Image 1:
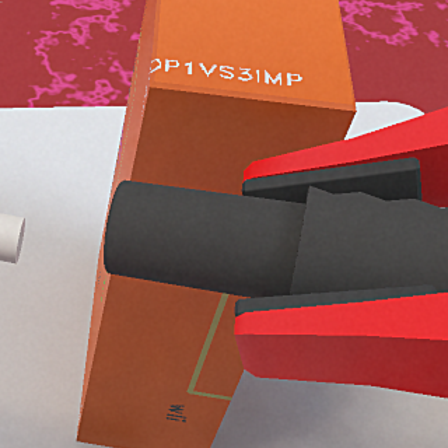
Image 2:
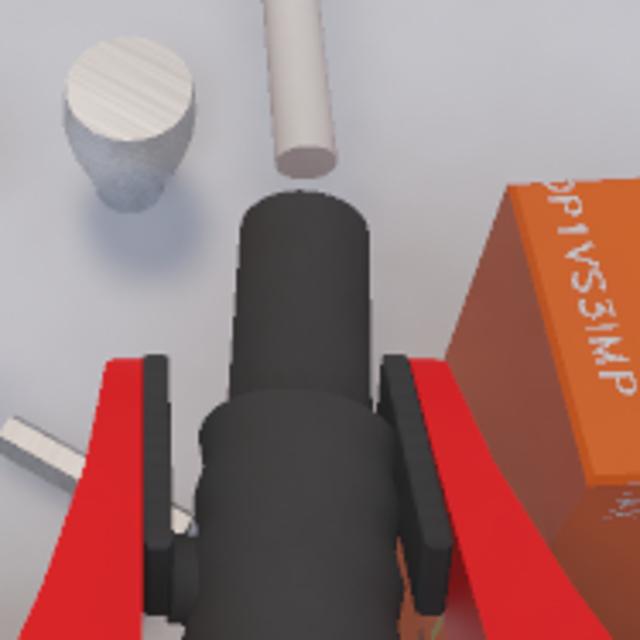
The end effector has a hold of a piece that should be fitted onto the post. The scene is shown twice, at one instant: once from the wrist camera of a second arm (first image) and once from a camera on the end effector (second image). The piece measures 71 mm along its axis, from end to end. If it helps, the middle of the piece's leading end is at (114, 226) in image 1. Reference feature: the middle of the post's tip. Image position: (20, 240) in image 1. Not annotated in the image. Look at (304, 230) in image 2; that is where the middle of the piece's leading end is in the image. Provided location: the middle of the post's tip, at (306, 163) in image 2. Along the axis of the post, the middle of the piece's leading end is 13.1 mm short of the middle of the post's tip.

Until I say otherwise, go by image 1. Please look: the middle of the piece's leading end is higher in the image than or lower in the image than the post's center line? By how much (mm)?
4.3 mm higher
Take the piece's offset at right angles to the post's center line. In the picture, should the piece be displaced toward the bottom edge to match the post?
Yes
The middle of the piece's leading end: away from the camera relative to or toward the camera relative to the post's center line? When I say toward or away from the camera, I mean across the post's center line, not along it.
toward
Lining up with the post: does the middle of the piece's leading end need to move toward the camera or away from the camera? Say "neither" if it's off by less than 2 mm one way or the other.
away
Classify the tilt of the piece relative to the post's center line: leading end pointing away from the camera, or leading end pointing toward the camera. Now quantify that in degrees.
11 degrees away
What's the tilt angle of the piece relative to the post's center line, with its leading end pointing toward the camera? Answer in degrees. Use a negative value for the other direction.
-11
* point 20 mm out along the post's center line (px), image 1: (156, 265)
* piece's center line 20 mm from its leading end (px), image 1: (267, 249)
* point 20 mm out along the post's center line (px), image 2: (321, 332)
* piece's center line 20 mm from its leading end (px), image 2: (299, 409)
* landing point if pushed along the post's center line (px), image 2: (294, 121)
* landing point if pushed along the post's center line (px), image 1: (21, 210)
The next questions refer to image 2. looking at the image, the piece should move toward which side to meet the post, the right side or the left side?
the right side
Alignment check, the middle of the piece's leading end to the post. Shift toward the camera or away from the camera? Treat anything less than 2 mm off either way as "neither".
away
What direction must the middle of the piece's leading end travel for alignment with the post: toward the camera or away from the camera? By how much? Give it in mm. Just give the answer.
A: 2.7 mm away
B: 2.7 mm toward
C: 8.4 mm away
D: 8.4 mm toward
C
